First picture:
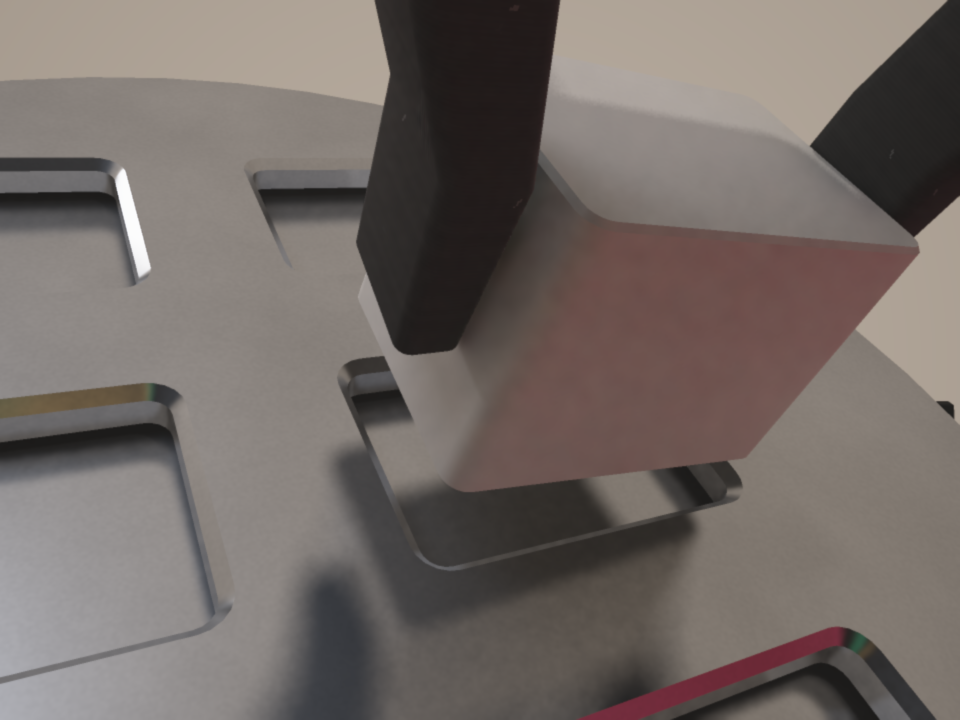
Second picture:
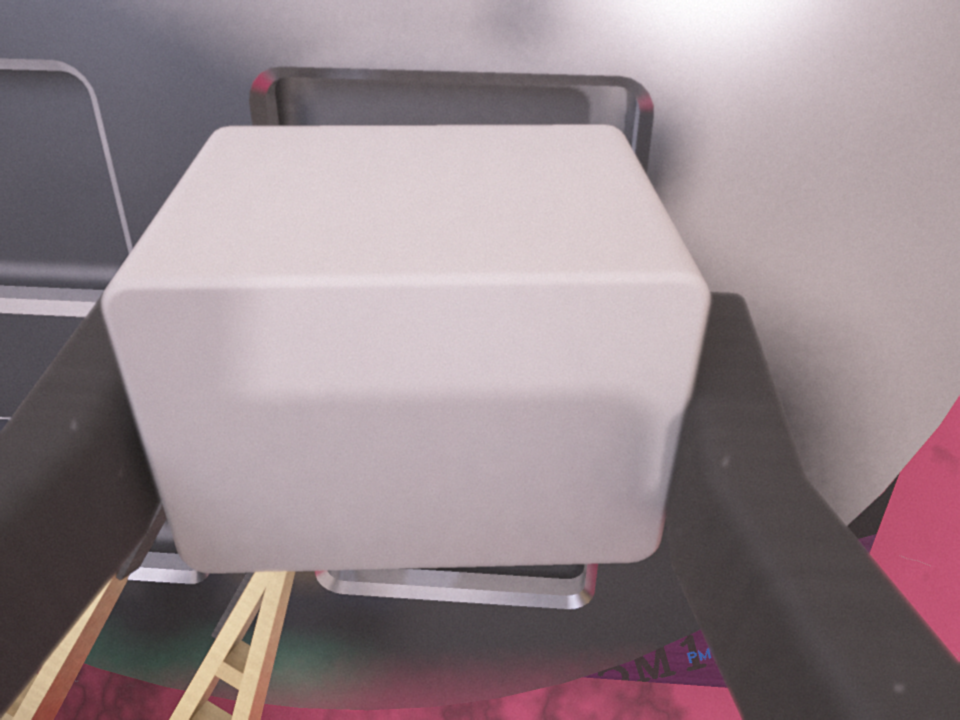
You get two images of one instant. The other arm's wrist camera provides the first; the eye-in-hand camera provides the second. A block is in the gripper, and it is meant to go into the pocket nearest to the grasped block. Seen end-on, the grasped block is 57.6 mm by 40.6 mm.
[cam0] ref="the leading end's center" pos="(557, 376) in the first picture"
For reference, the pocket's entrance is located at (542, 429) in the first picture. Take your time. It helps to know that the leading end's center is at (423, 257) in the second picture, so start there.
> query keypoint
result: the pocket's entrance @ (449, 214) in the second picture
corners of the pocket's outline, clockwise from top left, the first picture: (343, 368), (617, 336), (740, 489), (432, 563)
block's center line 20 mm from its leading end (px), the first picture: (613, 280)
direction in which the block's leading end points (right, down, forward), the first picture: [-0.35, 0.71, 0.60]
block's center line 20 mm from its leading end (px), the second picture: (421, 329)
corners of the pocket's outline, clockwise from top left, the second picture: (258, 79), (643, 90), (615, 331), (290, 316)
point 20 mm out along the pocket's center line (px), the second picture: (434, 266)
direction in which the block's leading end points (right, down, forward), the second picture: [-0.04, -0.58, 0.82]
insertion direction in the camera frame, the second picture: [0.08, -0.53, 0.85]
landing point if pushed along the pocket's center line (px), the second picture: (435, 222)
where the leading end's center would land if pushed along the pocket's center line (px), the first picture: (533, 437)

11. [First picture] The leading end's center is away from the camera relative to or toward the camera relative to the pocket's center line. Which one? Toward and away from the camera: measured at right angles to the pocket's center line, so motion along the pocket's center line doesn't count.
toward

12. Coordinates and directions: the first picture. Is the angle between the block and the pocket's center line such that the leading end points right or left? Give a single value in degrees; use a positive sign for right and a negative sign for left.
-7

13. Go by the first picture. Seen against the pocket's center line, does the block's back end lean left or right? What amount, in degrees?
7° right

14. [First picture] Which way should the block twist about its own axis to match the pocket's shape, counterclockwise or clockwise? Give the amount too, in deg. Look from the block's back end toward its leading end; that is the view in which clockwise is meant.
0°

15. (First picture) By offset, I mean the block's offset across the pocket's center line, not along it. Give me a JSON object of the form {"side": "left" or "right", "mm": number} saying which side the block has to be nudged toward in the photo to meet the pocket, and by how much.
{"side": "right", "mm": 0.8}

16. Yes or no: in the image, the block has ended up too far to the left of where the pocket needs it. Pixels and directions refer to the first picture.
Yes

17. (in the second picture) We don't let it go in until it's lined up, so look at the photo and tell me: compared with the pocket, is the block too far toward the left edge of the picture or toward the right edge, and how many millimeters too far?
Toward the left edge, 1.9 mm
